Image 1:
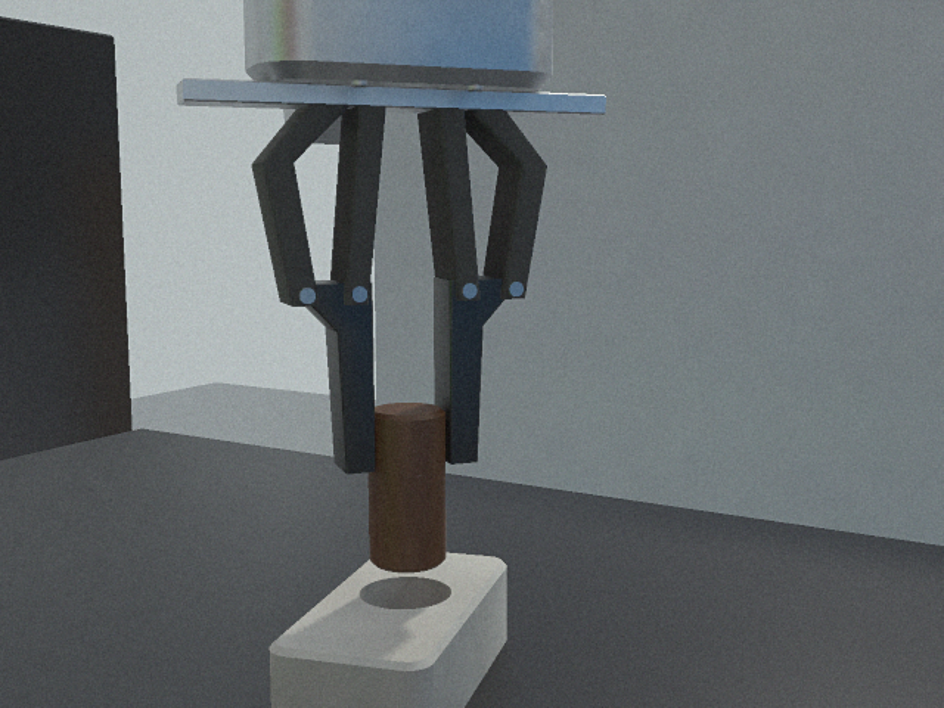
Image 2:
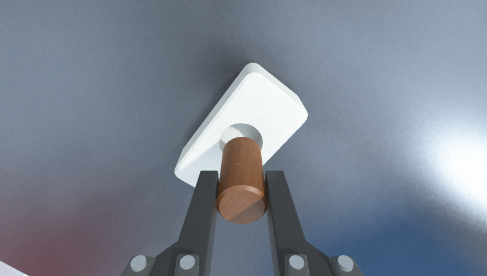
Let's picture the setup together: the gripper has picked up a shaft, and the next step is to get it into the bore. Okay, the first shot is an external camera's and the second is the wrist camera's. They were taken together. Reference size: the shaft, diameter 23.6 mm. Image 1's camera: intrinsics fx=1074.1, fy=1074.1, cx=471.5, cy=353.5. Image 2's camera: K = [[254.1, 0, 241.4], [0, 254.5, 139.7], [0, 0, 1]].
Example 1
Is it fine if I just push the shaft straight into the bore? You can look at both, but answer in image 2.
Yes. It's lined up and straight, so slide it straight in.

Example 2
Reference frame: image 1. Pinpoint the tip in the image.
(407, 561)

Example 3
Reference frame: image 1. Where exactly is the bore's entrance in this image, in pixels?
(405, 592)

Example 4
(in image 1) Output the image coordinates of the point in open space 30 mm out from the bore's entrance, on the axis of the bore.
(404, 498)

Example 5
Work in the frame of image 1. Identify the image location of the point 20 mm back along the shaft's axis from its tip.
(407, 498)

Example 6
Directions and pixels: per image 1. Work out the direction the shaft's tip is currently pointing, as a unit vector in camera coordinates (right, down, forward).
[0.00, 0.99, 0.13]

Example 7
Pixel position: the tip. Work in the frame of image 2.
(241, 152)

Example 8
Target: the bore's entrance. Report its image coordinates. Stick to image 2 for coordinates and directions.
(241, 143)

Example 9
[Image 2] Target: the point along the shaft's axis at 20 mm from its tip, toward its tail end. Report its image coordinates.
(241, 171)

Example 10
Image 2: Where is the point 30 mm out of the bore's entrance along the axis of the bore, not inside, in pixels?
(240, 169)

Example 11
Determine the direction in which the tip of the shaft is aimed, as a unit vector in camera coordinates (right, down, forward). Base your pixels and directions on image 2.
[0.00, -0.48, 0.88]

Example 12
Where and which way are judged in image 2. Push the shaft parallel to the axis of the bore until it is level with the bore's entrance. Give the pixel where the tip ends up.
(241, 144)

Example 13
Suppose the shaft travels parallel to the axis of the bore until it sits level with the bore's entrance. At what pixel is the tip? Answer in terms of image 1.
(408, 593)
